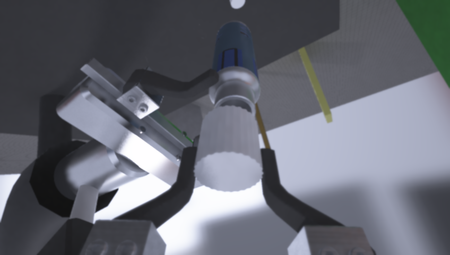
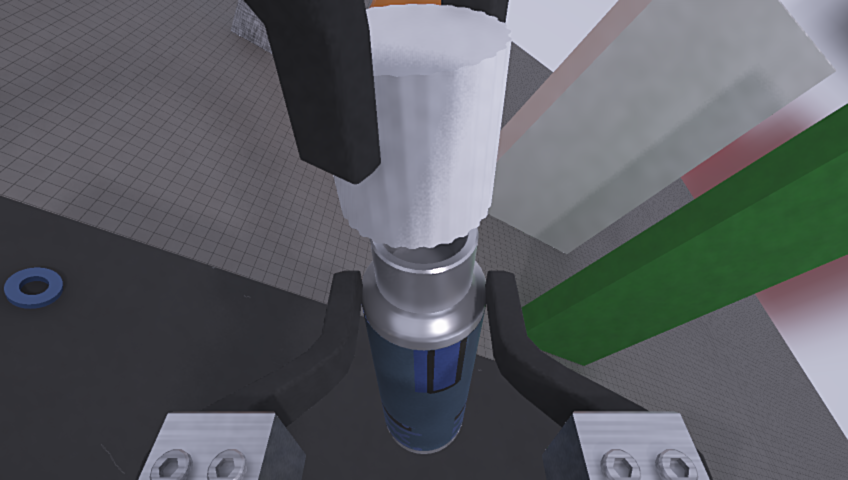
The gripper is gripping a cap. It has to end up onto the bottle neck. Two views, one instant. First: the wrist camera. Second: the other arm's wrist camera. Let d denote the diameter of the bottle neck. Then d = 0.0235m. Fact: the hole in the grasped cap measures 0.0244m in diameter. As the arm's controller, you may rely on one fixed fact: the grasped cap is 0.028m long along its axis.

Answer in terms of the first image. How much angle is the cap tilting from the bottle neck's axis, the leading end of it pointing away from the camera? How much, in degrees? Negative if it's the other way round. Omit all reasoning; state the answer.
2
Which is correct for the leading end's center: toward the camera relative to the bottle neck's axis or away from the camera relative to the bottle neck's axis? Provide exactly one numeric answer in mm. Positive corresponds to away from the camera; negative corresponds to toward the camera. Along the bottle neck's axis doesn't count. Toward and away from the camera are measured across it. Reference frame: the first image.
-0.1
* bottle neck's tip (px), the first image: [234, 113]
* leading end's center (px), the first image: [229, 127]
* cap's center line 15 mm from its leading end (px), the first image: [228, 149]
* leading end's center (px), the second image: [415, 194]
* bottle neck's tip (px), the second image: [423, 229]
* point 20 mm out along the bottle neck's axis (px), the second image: [423, 149]
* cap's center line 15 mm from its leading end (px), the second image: [411, 121]
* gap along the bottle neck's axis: 11.6 mm
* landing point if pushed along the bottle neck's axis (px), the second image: [416, 236]
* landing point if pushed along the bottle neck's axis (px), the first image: [229, 113]
